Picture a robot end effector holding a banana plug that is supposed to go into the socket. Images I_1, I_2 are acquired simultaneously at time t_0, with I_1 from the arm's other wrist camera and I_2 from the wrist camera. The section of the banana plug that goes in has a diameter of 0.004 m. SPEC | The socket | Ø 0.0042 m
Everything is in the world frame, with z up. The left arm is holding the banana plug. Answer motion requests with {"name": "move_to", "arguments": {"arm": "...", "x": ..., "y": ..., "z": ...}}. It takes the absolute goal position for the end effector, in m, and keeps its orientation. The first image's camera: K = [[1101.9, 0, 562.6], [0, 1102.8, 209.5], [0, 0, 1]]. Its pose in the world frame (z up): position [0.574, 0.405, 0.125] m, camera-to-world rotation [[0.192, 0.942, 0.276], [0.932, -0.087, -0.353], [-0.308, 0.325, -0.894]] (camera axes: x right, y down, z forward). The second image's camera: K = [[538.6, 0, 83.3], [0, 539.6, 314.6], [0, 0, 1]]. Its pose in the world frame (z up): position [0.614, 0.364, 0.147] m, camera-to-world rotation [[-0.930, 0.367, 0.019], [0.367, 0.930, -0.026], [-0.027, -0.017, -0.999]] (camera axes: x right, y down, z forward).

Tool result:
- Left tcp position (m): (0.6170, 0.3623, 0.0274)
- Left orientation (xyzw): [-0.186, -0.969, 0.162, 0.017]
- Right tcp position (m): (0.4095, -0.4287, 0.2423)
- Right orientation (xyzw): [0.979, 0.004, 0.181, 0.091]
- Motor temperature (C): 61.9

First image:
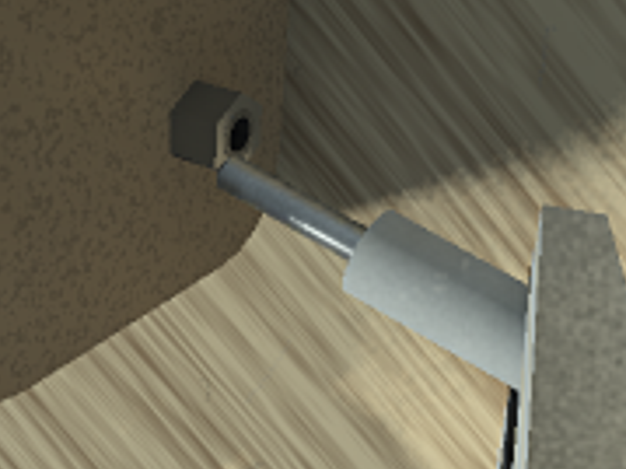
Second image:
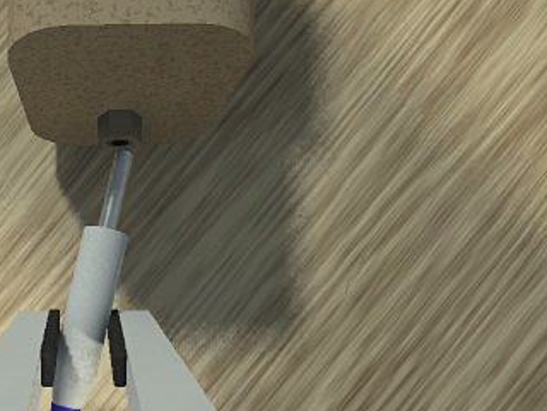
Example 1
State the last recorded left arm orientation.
[-0.186, -0.969, 0.162, 0.017]

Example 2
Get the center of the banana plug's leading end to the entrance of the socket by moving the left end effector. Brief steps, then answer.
Now at (0.6170, 0.3623, 0.0274)
Move by (-0.0013, -0.0053, -0.0110)
x: 0.6170 - 0.0013 = 0.6157
y: 0.3623 - 0.0053 = 0.3570
z: 0.0274 - 0.0110 = 0.0164
Final answer: {"name": "move_to", "arguments": {"arm": "left", "x": 0.6157, "y": 0.3570, "z": 0.0164}}
